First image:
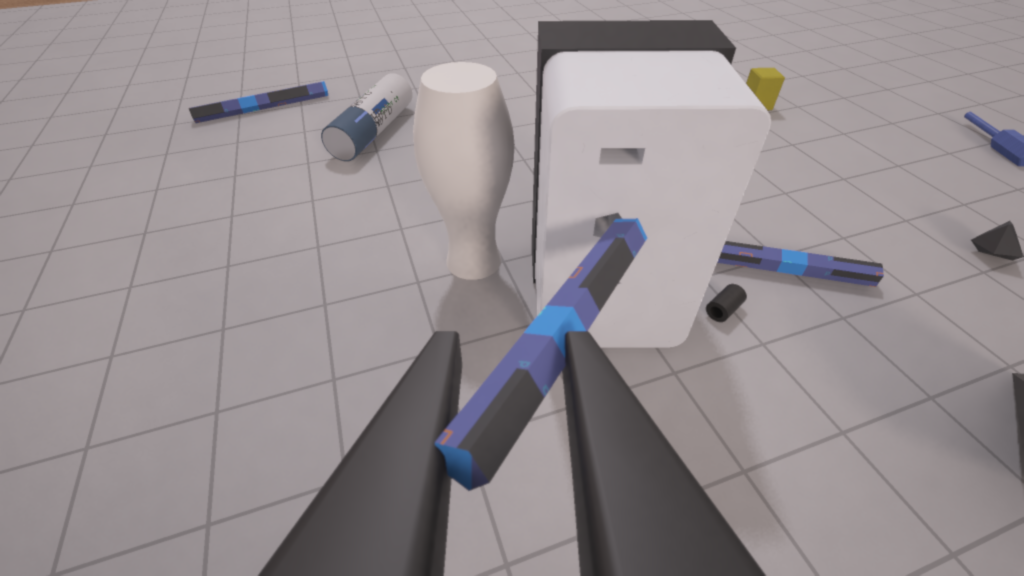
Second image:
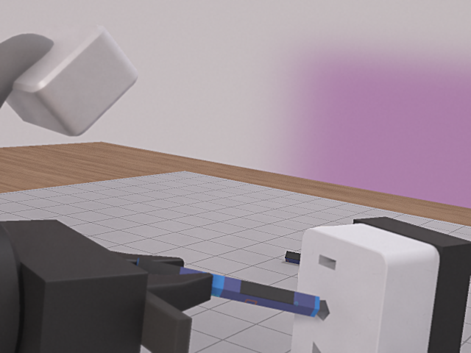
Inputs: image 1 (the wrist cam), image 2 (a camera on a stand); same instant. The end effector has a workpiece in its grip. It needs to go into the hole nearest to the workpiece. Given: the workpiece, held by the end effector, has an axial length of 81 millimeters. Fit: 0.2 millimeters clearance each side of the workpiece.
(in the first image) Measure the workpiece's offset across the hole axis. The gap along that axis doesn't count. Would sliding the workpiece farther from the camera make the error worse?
No
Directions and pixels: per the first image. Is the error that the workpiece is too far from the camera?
No
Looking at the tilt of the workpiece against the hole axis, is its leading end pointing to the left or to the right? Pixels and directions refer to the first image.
Right
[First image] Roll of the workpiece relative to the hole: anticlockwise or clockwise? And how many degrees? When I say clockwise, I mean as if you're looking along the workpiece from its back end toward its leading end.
Clockwise, 0.3 deg
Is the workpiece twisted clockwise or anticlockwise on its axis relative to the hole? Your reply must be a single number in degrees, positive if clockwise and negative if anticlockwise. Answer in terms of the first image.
0.3
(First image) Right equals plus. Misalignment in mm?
5 mm
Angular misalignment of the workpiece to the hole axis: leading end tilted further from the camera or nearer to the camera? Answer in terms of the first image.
Further
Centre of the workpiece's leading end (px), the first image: (628, 232)
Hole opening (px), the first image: (609, 227)
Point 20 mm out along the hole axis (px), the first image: (620, 276)
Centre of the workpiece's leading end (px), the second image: (316, 306)
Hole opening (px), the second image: (321, 309)
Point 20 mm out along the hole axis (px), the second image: (288, 315)
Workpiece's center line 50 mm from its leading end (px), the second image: (207, 282)
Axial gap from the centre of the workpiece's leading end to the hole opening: 7 mm
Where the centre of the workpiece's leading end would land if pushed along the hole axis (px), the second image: (328, 303)
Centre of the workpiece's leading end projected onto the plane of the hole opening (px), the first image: (624, 215)
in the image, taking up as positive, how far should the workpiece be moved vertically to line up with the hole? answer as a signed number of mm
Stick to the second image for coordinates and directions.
-2 mm
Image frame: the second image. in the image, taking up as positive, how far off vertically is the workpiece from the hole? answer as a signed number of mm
+2 mm
